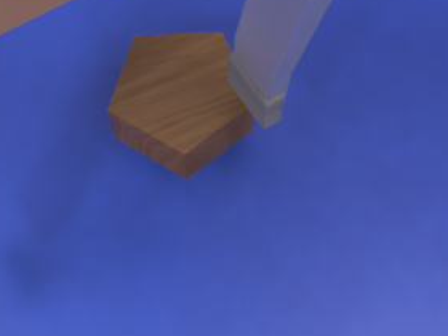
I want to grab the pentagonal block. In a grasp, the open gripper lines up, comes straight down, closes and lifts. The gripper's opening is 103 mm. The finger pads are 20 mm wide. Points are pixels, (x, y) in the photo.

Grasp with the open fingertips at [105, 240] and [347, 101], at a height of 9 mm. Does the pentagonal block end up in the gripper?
No
